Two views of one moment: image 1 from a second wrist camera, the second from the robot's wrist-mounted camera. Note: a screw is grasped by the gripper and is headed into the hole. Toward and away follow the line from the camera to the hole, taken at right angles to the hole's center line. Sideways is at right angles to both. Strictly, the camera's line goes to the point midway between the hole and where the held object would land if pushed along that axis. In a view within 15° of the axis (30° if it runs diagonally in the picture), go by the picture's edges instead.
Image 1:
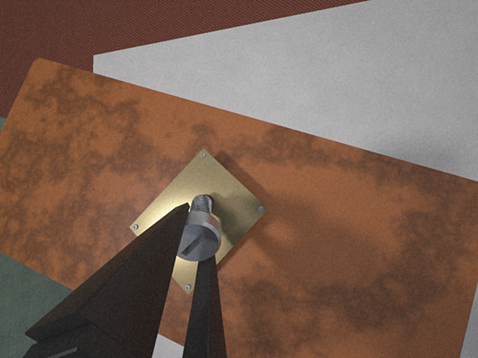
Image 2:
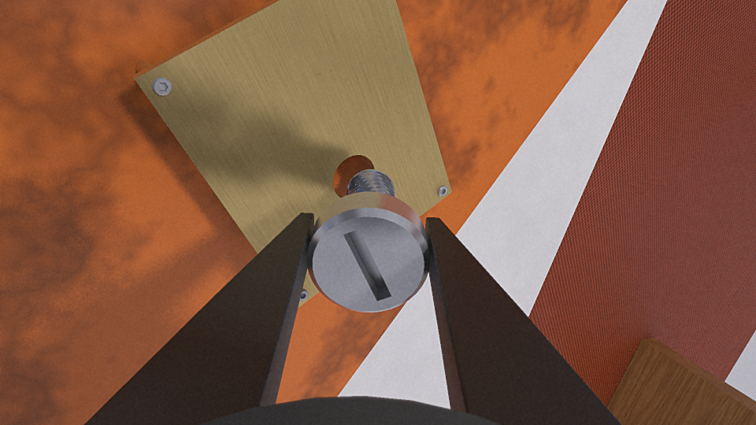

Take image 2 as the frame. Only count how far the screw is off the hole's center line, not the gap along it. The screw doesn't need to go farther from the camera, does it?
No, it doesn't.

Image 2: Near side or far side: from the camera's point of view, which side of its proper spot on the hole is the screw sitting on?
Far side

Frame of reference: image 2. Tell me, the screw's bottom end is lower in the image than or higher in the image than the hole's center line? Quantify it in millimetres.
0.2 mm lower

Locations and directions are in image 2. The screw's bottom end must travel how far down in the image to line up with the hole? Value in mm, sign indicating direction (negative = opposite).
-0.2

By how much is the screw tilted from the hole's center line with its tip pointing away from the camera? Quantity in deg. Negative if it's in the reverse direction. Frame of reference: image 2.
+27

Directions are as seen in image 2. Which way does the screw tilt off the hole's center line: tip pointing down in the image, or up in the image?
up
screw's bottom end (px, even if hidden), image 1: (202, 202)
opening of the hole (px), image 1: (205, 204)
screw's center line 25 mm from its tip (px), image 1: (199, 217)
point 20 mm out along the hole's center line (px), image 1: (198, 204)
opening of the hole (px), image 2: (354, 178)
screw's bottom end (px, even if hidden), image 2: (371, 190)
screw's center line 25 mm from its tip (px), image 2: (370, 218)
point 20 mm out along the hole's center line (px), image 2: (379, 195)
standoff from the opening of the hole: 12.3 mm
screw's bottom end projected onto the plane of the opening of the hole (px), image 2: (355, 179)
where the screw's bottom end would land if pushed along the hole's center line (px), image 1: (205, 203)
